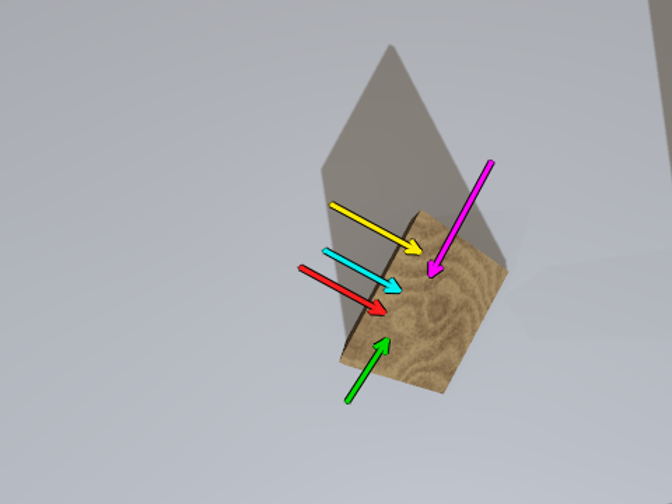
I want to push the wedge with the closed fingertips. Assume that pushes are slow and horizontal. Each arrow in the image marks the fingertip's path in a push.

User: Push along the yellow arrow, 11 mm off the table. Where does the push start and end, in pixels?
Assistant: From [331, 204] to [419, 251]

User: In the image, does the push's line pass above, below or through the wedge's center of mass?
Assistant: Above it

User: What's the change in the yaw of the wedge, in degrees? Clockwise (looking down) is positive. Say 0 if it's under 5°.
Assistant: 30
